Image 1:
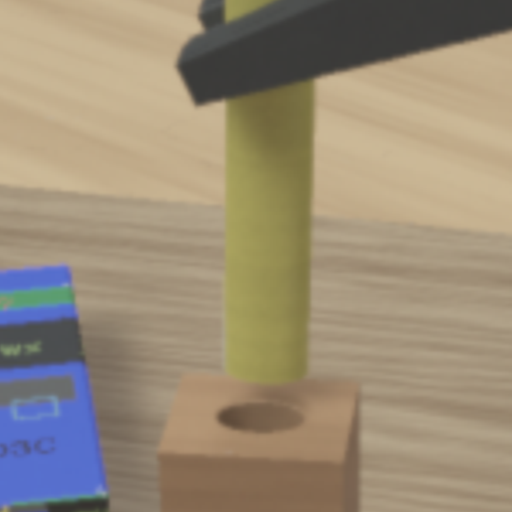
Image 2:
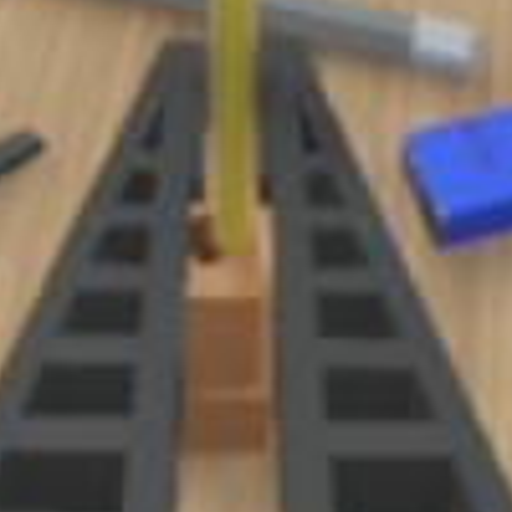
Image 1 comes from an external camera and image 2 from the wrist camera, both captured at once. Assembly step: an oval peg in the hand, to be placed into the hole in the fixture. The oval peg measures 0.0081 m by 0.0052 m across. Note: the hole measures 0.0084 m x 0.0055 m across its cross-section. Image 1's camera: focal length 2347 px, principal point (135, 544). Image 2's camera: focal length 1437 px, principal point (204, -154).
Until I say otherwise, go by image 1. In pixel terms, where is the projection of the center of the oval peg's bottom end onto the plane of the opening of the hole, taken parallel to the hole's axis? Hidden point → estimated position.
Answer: (266, 399)
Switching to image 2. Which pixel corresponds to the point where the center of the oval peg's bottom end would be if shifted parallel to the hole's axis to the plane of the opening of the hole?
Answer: (230, 239)
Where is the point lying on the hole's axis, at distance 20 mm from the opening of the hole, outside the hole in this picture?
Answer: (206, 158)
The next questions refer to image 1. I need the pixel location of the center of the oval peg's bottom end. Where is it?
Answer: (266, 369)
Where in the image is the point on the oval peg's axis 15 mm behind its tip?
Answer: (268, 227)
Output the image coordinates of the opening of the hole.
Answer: (260, 416)
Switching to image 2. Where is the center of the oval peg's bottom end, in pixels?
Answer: (230, 227)
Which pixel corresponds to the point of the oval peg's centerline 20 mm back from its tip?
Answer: (231, 150)
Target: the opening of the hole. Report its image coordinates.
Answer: (208, 238)
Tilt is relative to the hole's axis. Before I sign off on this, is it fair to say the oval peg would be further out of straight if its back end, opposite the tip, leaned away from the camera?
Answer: No
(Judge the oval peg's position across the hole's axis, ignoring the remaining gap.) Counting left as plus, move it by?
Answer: 3 mm
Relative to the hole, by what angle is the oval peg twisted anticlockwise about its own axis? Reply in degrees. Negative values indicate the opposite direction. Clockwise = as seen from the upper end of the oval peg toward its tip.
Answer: 0
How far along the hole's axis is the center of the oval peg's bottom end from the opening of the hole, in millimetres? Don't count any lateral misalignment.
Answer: 3 mm
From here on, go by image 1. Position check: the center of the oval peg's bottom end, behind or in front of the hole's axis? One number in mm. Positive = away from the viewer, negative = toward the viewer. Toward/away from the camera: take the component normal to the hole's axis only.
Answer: +3
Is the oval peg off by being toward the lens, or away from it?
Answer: Away from the lens, 3 mm.
